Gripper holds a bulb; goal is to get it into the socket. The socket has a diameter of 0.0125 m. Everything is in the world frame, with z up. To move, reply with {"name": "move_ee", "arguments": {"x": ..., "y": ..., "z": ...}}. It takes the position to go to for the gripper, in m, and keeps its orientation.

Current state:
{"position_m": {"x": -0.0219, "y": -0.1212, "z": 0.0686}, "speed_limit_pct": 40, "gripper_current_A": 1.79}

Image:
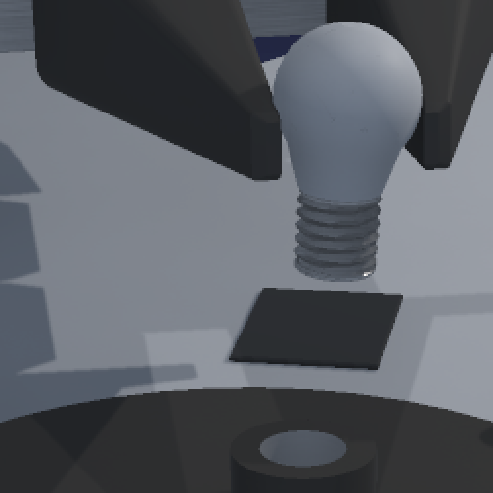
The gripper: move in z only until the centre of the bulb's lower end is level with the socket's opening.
{"name": "move_ee", "arguments": {"x": -0.0219, "y": -0.1212, "z": 0.0431}}

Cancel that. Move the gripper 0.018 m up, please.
{"name": "move_ee", "arguments": {"x": -0.0219, "y": -0.1212, "z": 0.0866}}
